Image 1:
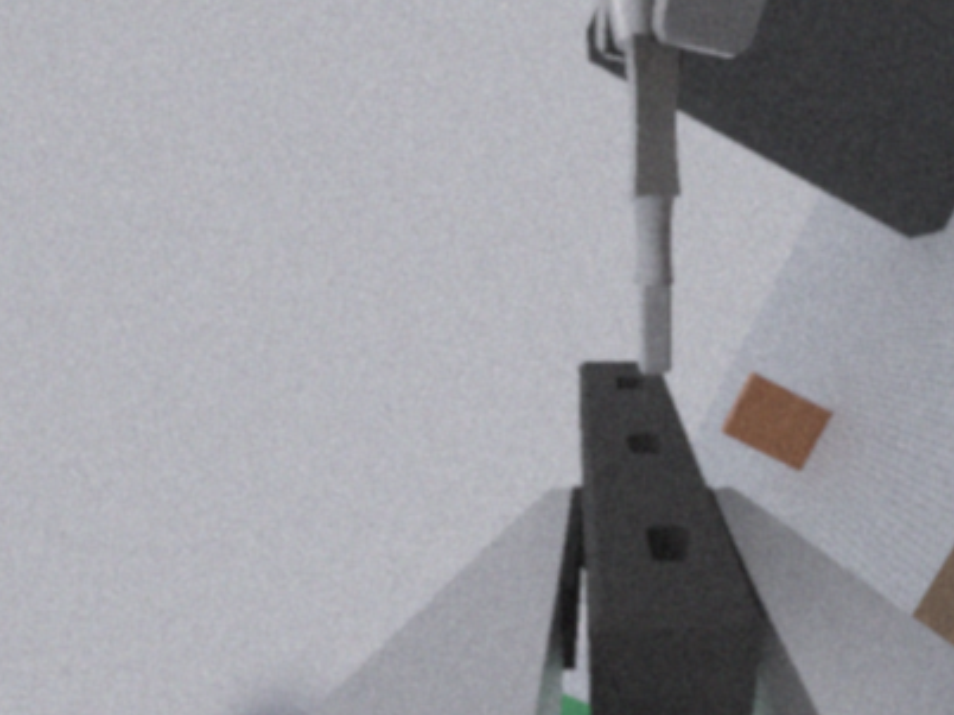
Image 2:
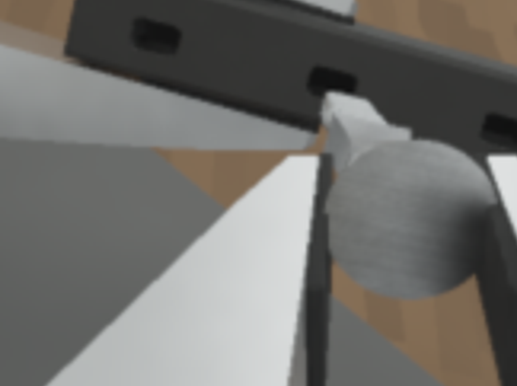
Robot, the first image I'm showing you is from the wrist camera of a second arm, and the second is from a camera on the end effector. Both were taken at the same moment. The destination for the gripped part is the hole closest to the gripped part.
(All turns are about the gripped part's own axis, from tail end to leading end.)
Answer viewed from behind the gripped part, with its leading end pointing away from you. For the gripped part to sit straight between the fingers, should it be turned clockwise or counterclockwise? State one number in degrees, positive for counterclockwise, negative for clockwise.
15
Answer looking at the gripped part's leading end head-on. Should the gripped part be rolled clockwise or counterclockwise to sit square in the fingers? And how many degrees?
clockwise, 15 degrees
